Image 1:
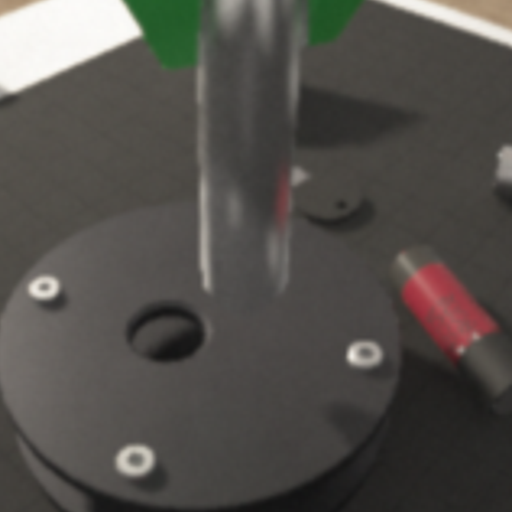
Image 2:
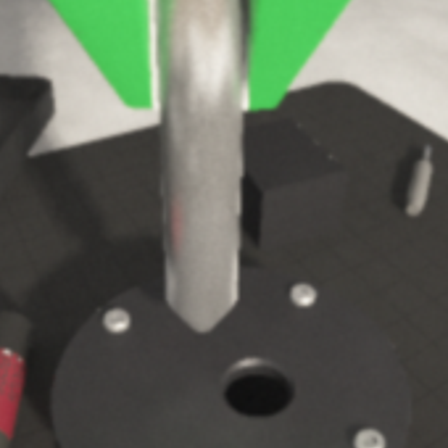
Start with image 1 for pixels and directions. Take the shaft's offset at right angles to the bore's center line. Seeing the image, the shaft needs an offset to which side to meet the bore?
The left
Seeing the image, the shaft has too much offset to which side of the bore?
The right
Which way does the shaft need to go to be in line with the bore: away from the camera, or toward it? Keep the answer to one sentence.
It needs to go away from the camera.
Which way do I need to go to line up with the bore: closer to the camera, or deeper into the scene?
Deeper into the scene.
